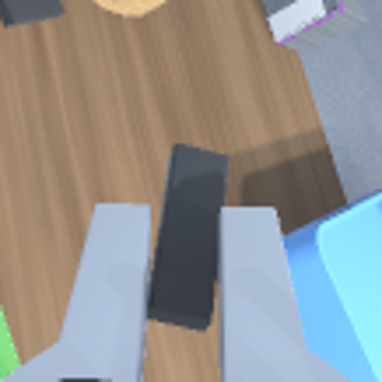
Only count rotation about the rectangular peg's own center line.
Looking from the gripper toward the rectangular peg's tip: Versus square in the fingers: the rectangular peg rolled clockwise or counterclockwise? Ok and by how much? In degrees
clockwise, 14°

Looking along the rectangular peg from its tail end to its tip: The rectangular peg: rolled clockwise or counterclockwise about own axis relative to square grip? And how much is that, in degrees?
clockwise, 14°
